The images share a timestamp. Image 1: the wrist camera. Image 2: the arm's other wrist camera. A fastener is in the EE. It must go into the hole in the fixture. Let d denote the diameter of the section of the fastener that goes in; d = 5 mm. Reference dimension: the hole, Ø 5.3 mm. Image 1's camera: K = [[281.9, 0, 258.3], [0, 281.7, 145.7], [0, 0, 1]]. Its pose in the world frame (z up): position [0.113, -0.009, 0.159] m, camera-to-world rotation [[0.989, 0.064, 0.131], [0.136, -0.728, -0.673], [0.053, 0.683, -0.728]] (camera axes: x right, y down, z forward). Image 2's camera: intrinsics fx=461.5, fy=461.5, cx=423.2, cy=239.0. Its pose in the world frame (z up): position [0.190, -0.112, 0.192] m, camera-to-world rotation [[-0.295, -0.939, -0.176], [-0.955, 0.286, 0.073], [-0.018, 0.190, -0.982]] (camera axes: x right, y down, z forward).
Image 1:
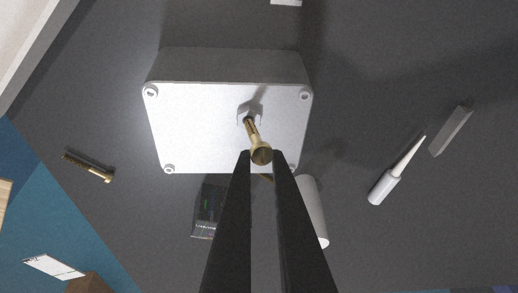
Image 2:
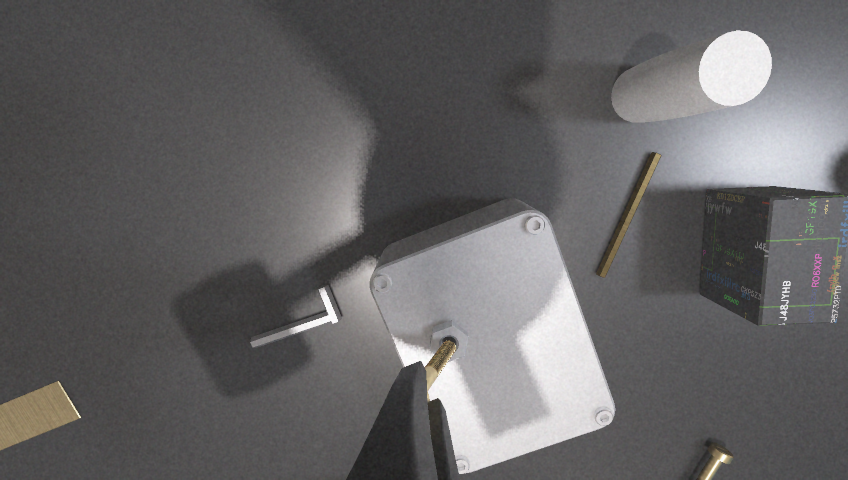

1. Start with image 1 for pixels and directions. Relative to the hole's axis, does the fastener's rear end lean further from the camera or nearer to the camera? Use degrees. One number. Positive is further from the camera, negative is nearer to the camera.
-18
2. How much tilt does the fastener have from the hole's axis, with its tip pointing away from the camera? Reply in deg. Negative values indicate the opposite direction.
18
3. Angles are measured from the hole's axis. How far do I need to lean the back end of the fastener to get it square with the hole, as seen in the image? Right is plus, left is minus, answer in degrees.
-7°
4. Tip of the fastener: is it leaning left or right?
Left.
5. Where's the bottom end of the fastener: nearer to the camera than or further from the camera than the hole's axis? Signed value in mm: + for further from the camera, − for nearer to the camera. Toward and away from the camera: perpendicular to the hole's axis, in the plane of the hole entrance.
0.0
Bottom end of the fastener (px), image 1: (248, 122)
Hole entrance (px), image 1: (248, 120)
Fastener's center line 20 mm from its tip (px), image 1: (255, 138)
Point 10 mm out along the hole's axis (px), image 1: (249, 133)
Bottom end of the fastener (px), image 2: (449, 346)
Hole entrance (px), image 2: (448, 344)
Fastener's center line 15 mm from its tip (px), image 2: (435, 366)
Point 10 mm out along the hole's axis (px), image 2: (450, 357)
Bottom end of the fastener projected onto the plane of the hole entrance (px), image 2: (449, 344)
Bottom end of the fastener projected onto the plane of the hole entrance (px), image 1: (248, 120)
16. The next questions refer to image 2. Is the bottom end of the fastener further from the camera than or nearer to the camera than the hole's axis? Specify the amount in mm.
0.1 mm further
